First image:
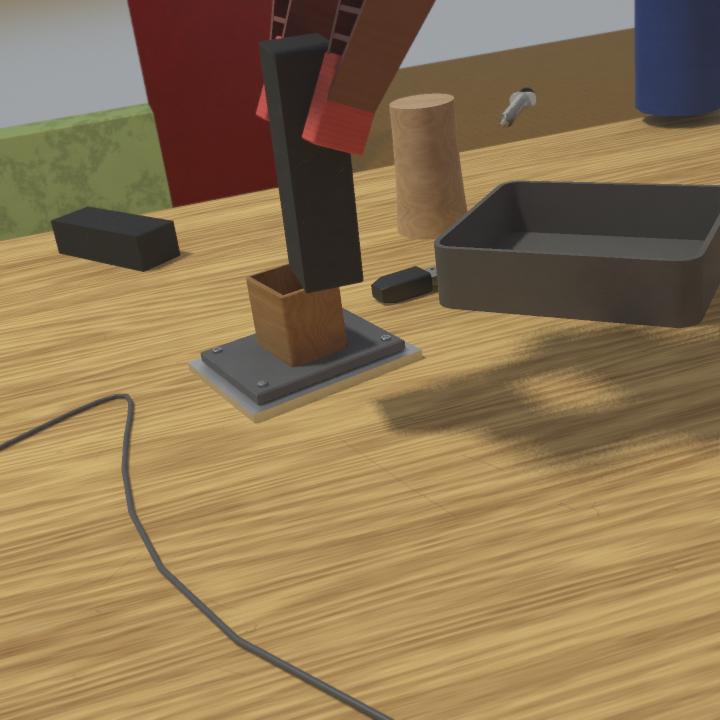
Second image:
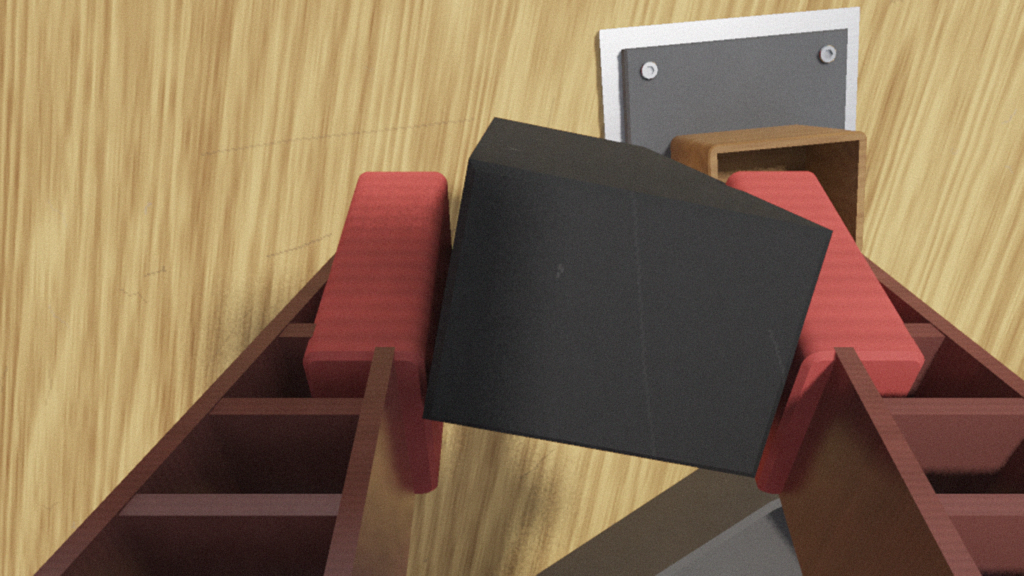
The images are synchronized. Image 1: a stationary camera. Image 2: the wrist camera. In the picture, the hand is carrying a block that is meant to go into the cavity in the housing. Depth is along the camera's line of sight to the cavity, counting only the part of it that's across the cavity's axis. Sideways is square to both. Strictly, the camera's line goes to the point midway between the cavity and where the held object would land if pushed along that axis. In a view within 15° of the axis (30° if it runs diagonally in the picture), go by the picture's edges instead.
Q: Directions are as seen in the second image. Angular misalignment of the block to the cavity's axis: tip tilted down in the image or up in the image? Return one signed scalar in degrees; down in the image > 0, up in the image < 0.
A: -1

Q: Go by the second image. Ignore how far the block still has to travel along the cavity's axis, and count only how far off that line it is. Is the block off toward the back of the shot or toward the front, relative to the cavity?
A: Toward the front

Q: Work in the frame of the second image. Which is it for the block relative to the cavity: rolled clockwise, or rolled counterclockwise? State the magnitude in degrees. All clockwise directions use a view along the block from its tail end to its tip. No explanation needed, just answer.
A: 16° clockwise

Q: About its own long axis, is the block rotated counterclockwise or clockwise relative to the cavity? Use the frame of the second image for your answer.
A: Clockwise

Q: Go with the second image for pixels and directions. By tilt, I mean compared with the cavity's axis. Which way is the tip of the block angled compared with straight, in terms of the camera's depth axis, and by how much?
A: Away from the camera, 2°

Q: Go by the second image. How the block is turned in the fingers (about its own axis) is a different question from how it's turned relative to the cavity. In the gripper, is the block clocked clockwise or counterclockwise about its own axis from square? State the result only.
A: Clockwise
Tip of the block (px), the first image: [325, 274]
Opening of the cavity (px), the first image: [291, 277]
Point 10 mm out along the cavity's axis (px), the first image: [287, 253]
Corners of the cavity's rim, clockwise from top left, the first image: [249, 276], [298, 260], [333, 278], [283, 295]
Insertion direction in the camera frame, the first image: [0.12, 0.90, 0.43]
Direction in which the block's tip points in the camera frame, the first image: [0.09, 0.88, 0.46]
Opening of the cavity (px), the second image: [787, 202]
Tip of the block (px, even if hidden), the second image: [557, 188]
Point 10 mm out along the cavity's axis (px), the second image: [809, 209]
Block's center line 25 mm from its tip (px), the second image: [567, 211]
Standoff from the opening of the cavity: 17.1 mm
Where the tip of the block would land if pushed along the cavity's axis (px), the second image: [548, 177]
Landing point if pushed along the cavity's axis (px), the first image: [332, 319]
